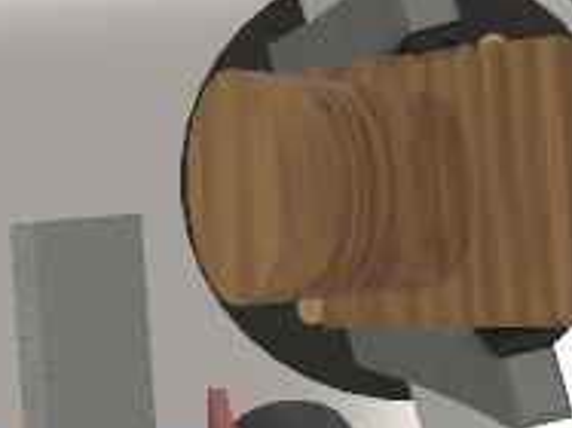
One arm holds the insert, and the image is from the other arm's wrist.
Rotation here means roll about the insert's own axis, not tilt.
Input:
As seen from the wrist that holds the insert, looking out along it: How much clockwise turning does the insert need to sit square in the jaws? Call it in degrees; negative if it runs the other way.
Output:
9.3

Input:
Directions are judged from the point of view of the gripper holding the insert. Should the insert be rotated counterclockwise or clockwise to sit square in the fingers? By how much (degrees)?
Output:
9.3 degrees clockwise

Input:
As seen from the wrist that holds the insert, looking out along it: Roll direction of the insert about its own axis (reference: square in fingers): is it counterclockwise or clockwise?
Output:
Counterclockwise

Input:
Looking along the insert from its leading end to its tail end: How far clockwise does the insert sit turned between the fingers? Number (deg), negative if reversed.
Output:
9.3
